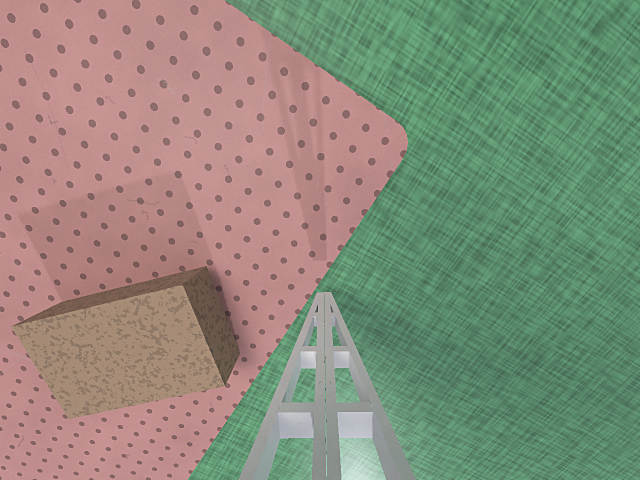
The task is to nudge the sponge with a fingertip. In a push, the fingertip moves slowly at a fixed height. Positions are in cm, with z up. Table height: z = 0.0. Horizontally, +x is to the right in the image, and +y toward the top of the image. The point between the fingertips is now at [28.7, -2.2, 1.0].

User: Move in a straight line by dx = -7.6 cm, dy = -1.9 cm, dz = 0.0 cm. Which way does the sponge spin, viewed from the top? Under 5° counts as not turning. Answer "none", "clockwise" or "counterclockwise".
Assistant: none
